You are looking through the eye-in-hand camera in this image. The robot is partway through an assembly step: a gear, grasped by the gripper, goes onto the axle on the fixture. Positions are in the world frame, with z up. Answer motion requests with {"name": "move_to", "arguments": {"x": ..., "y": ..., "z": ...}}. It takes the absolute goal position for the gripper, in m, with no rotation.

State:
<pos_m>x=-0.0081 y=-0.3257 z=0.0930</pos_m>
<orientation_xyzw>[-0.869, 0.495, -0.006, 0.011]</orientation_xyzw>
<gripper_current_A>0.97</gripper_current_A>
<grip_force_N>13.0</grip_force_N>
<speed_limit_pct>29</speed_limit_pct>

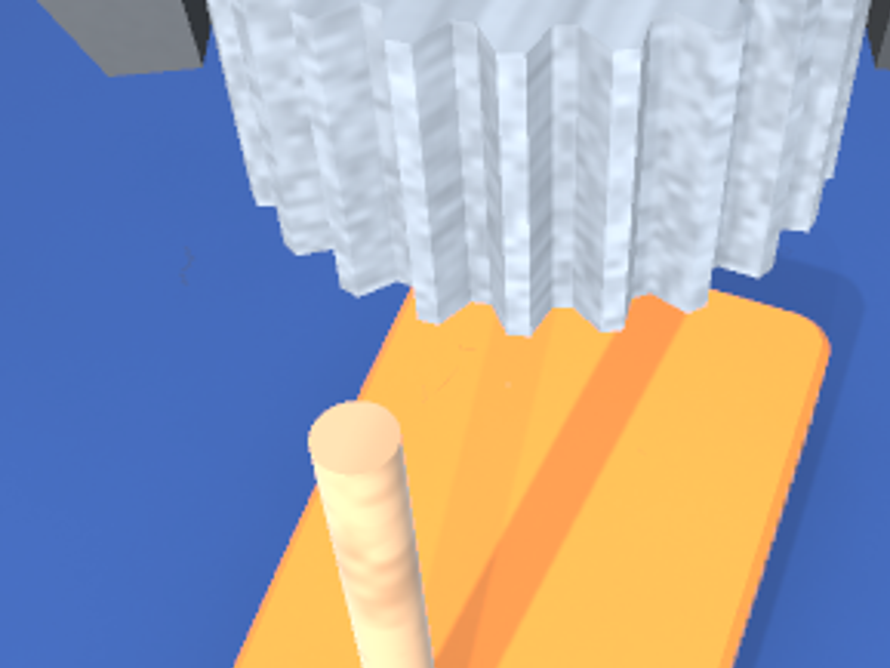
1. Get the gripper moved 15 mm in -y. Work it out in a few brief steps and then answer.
Now at x=-0.0081 y=-0.3257 z=0.0930
Move by x=0.0000 y=-0.0150 z=0.0000
x: -0.0081 + 0.0000 = -0.0081
y: -0.3257 - 0.0150 = -0.3407
z: 0.0930 + 0.0000 = 0.0930
So: {"name": "move_to", "arguments": {"x": -0.0081, "y": -0.3407, "z": 0.0930}}
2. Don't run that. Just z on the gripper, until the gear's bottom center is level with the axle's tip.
{"name": "move_to", "arguments": {"x": -0.0081, "y": -0.3257, "z": 0.0714}}
